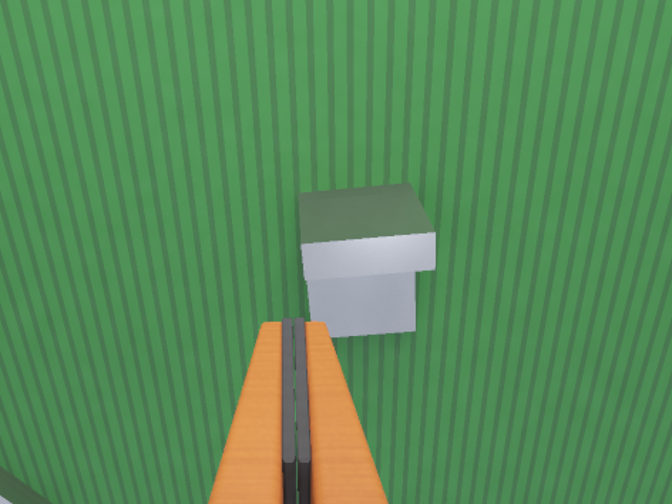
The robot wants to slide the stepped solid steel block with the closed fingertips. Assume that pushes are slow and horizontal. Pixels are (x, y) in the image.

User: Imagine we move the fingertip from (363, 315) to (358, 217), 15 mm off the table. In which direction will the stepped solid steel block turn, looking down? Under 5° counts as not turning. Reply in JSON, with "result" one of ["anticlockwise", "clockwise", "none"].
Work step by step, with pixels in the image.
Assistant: In the image, it goes mostly up.
The center of mass is at (360, 251).
The push's line passes through the center of mass.
Pushing up, through the center of mass, slides it with almost no turn.
Answer: {"result": "none"}
